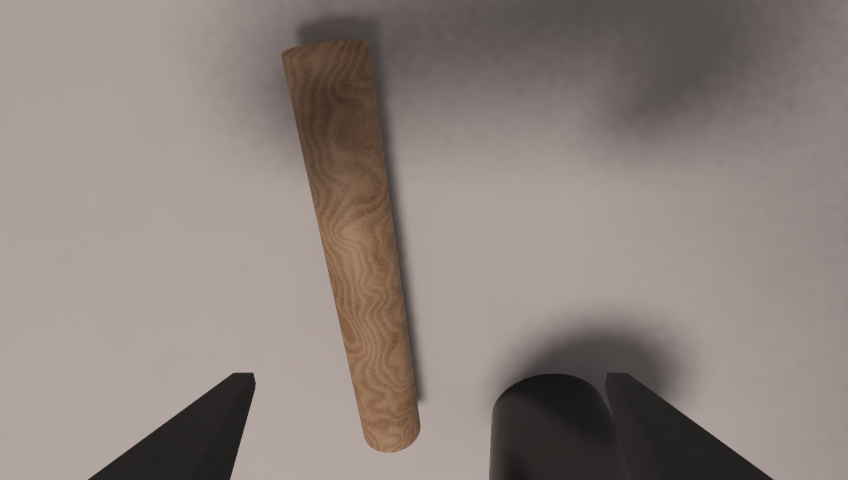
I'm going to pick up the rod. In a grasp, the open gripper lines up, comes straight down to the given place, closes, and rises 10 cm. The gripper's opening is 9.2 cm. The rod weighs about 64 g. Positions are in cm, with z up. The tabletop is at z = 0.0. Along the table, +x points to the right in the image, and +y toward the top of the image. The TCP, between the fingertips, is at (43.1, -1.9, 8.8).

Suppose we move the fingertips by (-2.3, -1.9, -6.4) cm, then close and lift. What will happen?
It slips out of the fingers as they lift.
